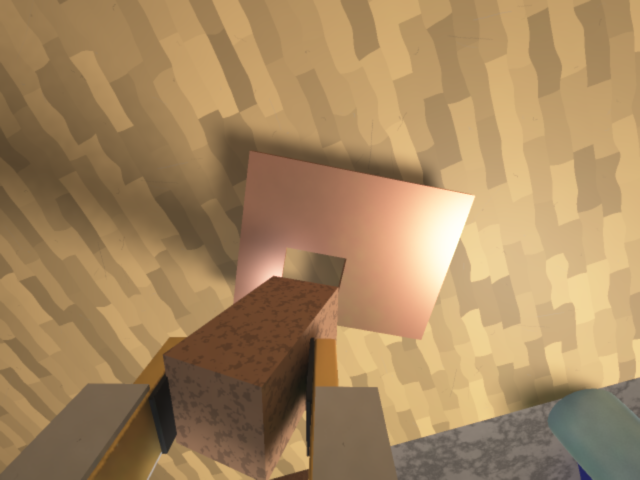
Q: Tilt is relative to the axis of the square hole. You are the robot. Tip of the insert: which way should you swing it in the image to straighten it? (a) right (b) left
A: b

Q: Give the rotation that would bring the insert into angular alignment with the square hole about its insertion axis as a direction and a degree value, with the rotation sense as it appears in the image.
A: clockwise 11 deg

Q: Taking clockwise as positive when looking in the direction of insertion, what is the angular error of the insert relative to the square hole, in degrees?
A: -11°

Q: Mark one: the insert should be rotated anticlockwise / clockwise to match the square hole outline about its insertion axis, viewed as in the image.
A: clockwise

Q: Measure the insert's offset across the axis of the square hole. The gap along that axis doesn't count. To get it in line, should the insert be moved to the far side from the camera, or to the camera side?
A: To the camera side, 4.5 mm.

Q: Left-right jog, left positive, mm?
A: -1.8 mm
